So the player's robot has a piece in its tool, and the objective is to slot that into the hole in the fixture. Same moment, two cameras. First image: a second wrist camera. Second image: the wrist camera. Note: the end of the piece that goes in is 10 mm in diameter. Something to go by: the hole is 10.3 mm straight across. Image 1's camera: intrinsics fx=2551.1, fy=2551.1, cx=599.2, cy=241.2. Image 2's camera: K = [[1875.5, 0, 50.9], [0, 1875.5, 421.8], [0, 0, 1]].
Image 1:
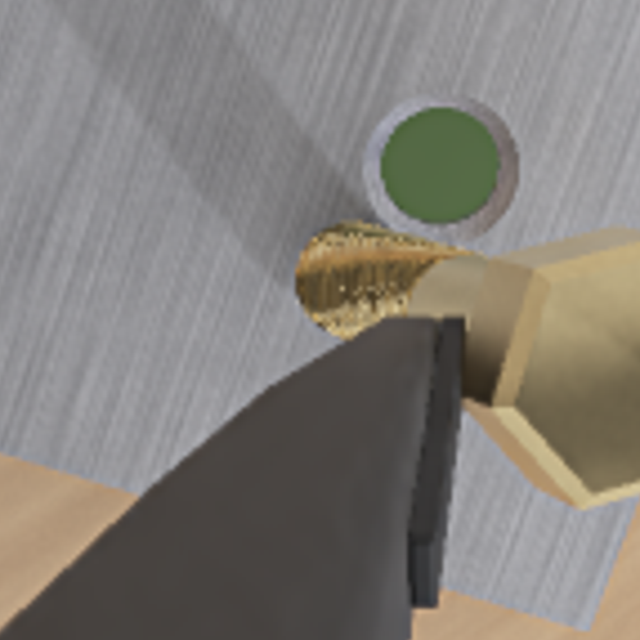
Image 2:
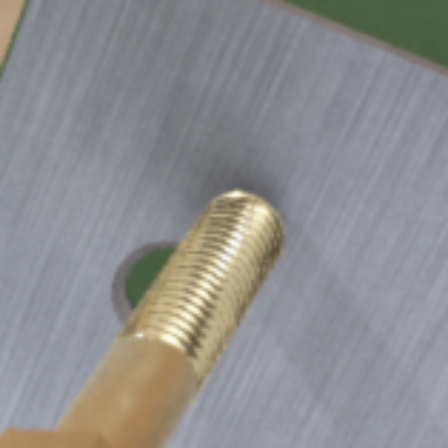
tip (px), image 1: [348, 278]
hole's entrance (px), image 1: [441, 169]
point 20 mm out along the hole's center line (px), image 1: [461, 214]
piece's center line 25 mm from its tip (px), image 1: [439, 309]
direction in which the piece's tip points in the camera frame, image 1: [-0.37, -0.08, 0.93]
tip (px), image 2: [243, 230]
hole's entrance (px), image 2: [169, 295]
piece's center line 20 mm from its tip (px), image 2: [187, 317]
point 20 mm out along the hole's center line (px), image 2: [153, 372]
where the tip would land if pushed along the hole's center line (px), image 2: [244, 225]
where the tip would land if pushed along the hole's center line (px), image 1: [347, 275]

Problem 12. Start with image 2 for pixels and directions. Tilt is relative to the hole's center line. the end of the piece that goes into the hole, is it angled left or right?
right

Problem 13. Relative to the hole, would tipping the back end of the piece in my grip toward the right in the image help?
Yes

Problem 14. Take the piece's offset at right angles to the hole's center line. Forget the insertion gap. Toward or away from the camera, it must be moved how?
Away from the camera

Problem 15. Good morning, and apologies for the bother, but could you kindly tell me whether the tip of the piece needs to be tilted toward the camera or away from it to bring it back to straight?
Away

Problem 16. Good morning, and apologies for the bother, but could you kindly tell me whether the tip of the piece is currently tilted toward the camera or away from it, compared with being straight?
Toward

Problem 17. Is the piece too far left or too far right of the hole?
right
